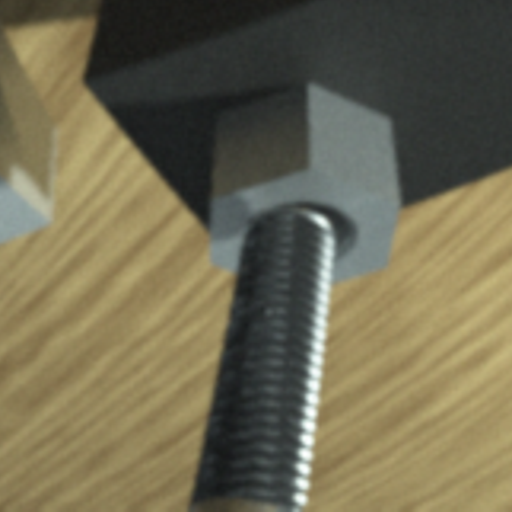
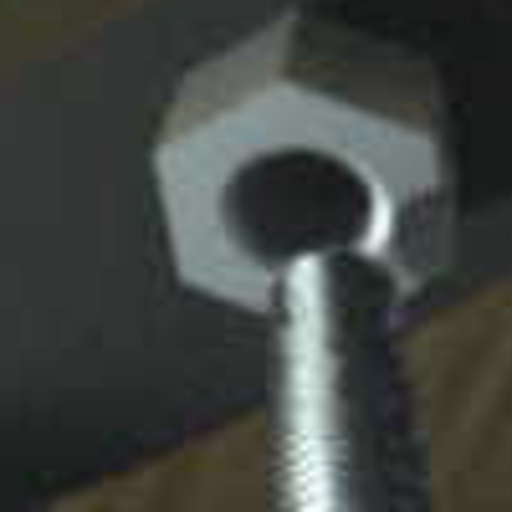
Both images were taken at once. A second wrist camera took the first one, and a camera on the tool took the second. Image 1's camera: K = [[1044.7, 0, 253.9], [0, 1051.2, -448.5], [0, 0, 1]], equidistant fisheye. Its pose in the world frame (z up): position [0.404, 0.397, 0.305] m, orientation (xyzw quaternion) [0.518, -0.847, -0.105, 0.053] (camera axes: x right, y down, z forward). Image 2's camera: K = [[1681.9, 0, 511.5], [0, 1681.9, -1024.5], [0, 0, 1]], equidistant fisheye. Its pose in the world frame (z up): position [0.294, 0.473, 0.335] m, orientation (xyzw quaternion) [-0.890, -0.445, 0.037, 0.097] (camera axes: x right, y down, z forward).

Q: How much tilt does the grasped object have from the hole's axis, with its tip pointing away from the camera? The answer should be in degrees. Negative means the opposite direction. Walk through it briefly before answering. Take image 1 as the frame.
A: If it were straight, the grasped object would be seen about 51° from end-on
It's seen about 49° from end-on
Its back end leans 51 - 49 = 2° nearer to the camera, so its tip points further from the camera
Answer: 2
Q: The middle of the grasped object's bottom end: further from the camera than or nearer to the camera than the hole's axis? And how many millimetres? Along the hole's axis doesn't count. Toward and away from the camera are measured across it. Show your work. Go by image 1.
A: Image 1: tip at (289, 233), hole at (302, 236)
Image 2: tip at (335, 295), hole at (304, 213)
Let g be the gap along the axis, d the offset away from image 1's camera, and s the offset to the right in image 1
s ≈ -1.1 mm
In image 1 it looks -0.4 mm out along the axis: 0.77 g + 0.63 d = -0.4
In image 2 it looks 4.9 mm out along the axis: 0.51 g - 0.79 d + 0.32 s = 4.9
Solving: g = 3.2 mm, d = -4.6 mm
Answer: nearer, 4.6 mm
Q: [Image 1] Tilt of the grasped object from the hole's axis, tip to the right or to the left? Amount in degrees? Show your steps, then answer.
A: Tip at (289, 233)
20 mm back along its center line: (260, 420)
If it were straight, that would be at (291, 424)
The difference has a component of 30.1 px to the left
At about 13.79 px/mm, that's 30.1 / 13.79 = 2.2 mm
Its back end leans asin(2.2 / 20) = 6° that way, so its tip points to the right
Answer: right, 6°
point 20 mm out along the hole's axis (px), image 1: (305, 416)
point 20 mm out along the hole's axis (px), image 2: (268, 394)
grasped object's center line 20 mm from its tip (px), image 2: (352, 493)
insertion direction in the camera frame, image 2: [-0.02, 0.21, 0.98]
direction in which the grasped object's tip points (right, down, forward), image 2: [-0.13, 0.20, 0.97]
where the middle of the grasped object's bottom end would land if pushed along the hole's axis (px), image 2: (339, 268)
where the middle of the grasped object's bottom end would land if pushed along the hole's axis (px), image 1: (289, 206)
